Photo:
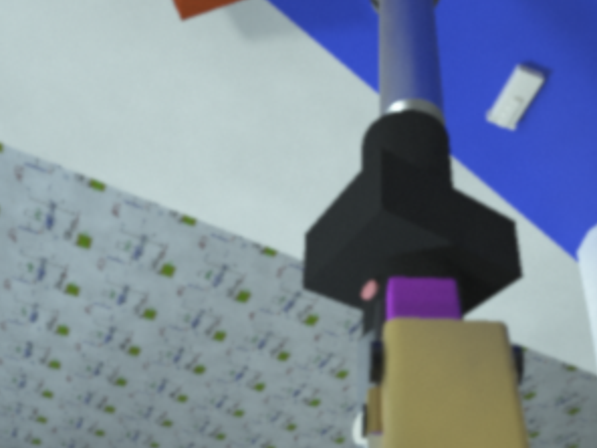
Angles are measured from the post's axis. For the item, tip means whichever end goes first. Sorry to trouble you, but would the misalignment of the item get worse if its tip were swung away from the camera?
No

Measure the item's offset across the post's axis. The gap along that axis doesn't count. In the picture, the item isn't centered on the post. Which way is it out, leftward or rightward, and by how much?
Leftward, 1.5 mm

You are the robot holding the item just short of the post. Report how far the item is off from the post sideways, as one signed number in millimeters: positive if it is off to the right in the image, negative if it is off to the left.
-1.5 mm

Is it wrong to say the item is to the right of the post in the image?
Yes
